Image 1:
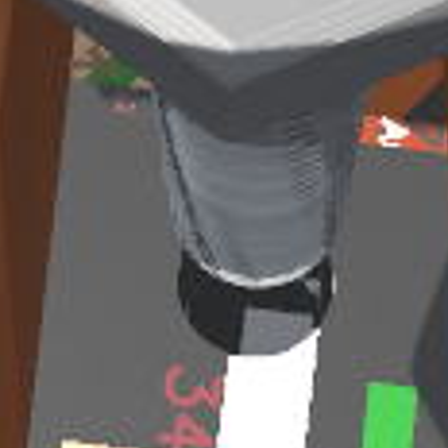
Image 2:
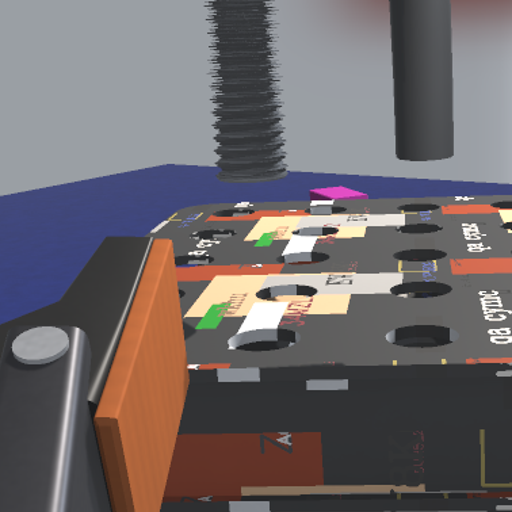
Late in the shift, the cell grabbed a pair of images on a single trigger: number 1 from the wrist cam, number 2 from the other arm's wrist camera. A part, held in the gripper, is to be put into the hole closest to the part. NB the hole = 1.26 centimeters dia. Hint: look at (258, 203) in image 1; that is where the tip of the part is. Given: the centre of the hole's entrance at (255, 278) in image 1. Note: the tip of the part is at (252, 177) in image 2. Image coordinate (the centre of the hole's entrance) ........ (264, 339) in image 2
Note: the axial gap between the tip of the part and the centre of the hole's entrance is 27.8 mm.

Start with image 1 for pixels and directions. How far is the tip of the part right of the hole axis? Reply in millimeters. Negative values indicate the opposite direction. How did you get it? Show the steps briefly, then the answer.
Leading end at (258, 203), hole at (255, 278)
Gap along the axis ≈ 27.8 mm
Pushed straight in, it lands at (255, 278)
Its miss has a component of 0.4 px right
Scale that way ≈ 12.59 px/mm
Offset = 0.4 / 12.59 = 0.0 mm
Answer: 0.0
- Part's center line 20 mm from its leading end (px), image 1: (259, 130)
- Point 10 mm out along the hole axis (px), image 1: (256, 254)
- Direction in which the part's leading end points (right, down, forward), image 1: [-0.02, 0.34, 0.94]
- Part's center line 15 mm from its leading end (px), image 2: (245, 83)
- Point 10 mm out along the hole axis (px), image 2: (260, 283)
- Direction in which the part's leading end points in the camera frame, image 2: [0.03, 0.95, 0.30]
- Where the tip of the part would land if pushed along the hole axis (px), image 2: (264, 339)
